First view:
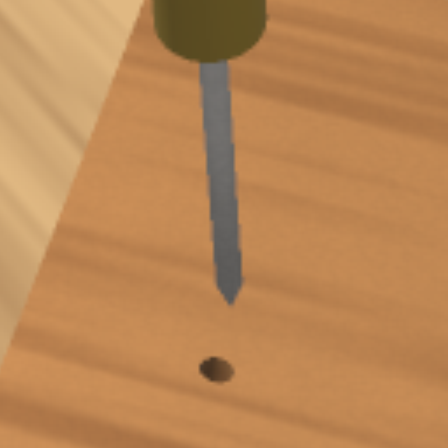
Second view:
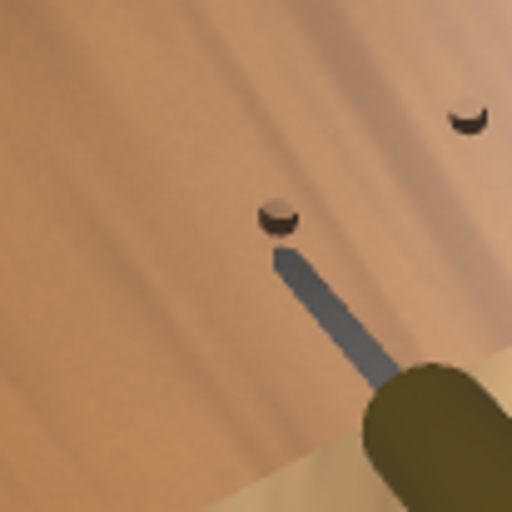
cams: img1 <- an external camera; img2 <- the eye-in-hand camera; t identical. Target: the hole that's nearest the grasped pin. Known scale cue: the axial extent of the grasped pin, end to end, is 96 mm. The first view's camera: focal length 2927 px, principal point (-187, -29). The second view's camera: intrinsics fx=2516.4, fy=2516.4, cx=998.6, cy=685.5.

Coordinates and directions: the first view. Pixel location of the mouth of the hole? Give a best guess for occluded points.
(216, 370)
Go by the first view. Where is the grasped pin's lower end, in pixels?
(230, 304)
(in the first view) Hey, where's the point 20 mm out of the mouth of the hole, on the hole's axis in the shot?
(251, 196)
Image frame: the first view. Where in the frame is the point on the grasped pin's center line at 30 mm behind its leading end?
(214, 81)
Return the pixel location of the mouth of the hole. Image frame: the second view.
(278, 218)
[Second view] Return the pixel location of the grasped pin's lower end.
(276, 248)
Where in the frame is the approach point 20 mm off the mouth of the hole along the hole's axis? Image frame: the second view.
(267, 304)
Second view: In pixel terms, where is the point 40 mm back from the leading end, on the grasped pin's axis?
(440, 442)
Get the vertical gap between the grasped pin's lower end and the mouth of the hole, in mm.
8.1 mm
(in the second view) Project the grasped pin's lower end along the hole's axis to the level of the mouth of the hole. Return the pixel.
(280, 216)
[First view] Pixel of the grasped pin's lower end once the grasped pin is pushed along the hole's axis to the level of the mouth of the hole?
(217, 372)
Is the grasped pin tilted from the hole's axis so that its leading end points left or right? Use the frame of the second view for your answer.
Left
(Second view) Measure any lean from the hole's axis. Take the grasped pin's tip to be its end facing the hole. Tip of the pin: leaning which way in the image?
Left
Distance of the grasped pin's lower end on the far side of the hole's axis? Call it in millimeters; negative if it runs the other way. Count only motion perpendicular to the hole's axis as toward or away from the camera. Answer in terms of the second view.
-0.2
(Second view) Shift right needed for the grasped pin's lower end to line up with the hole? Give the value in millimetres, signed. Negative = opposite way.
-0.1
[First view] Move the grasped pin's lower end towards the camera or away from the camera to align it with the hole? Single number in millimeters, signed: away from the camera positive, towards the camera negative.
+0.3
